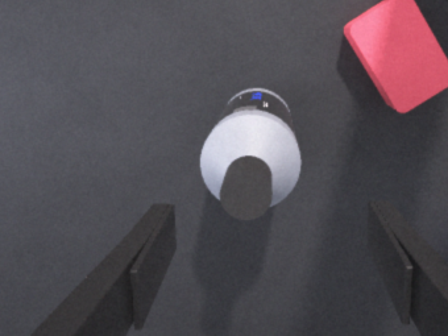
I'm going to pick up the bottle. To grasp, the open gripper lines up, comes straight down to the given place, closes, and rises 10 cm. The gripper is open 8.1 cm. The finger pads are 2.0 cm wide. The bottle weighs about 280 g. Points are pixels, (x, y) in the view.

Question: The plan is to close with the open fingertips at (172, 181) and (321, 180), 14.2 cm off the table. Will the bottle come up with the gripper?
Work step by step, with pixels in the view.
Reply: Way in: clear.
The fingers overlap it by 0.6 cm from their tips.
Width at the pads: 2.7 cm
Once gripped, the pads press on it head-on.
Weight: about 280 g
Center of mass: (253, 142), 0.5 cm horizontally from the middle of where it's gripped
The pads can hold that.
Answer: Yes
